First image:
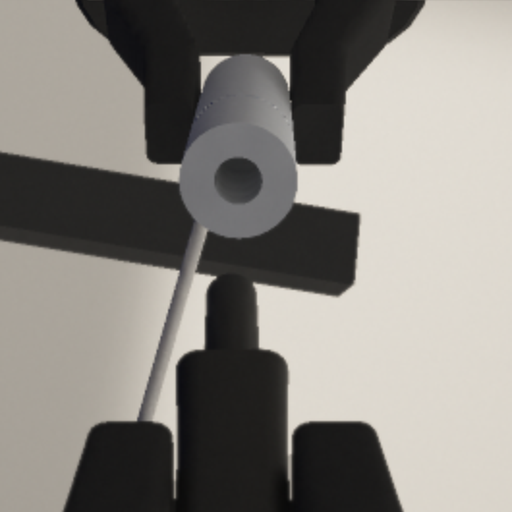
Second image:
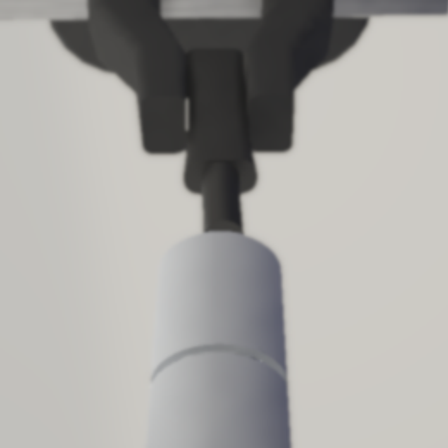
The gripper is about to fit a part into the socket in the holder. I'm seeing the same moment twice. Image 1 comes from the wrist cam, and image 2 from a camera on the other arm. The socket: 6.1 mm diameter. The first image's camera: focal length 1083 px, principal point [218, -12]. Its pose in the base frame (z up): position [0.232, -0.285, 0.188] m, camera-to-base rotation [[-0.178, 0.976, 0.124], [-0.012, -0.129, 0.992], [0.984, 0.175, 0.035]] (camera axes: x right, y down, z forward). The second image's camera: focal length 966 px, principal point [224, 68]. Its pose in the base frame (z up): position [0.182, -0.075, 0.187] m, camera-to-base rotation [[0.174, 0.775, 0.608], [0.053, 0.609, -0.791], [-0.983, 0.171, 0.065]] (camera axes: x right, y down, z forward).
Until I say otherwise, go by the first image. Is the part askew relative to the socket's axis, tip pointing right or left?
left
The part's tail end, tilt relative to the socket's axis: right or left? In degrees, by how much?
3° right
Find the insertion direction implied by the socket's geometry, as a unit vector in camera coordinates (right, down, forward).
[0.04, -0.12, 0.99]
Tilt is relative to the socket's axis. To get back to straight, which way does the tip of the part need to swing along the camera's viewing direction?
Away from the camera
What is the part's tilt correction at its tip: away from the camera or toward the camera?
The tip needs 10° away from the camera.
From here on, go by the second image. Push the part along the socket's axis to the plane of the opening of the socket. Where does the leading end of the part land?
[223, 320]
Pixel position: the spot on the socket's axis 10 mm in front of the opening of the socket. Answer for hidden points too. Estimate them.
[220, 213]
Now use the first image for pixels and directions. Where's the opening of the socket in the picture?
[238, 180]
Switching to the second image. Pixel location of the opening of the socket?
[220, 273]
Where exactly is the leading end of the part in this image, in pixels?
[223, 236]
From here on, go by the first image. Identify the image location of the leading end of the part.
[231, 294]
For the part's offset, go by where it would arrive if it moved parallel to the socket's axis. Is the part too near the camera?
No
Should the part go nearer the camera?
Yes
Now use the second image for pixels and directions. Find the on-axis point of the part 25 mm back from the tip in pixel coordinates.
[218, 141]
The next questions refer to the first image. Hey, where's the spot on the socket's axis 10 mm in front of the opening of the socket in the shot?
[236, 206]
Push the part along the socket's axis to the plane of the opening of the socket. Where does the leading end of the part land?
[235, 250]
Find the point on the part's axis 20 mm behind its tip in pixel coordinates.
[232, 412]
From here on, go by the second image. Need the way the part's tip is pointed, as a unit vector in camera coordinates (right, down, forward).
[0.03, 0.46, -0.89]
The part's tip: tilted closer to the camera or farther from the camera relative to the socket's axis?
closer
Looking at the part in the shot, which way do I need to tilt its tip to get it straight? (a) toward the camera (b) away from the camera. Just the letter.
b
